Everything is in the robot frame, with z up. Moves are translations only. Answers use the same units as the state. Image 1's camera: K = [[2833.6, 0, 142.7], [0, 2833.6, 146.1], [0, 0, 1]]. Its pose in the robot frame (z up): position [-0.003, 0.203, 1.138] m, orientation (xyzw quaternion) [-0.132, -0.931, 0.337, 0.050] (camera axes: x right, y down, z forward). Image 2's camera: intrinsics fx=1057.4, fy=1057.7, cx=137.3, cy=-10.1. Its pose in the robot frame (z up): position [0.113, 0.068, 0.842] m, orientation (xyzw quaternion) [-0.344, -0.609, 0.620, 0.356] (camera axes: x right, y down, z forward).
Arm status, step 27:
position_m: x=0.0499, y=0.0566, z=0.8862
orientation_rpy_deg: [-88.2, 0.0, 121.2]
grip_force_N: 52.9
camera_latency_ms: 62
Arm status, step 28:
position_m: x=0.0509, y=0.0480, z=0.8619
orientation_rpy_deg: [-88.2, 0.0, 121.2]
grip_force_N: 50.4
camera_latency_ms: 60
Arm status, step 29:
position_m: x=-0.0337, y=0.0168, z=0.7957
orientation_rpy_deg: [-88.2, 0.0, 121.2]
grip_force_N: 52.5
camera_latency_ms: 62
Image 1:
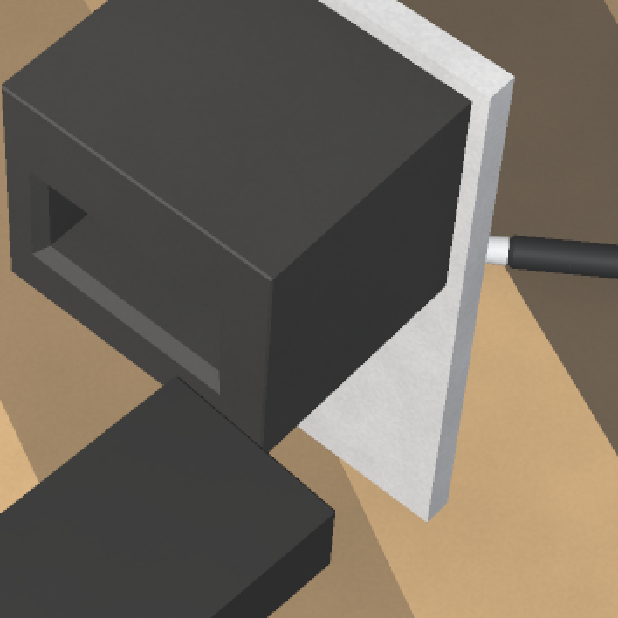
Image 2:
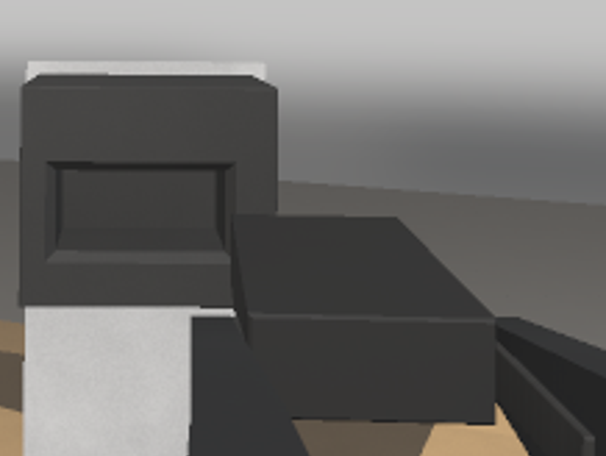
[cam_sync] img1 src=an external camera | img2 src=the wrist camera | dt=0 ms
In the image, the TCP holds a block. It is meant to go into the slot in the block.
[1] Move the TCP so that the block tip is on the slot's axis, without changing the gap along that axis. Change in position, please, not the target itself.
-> x=0.0173, y=-0.0287, z=0.0054
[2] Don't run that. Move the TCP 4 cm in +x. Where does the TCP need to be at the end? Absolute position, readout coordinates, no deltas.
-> x=0.0063, y=0.0168, z=0.7957
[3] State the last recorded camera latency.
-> 62 ms
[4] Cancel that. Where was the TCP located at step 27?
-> x=0.0499, y=0.0566, z=0.8862
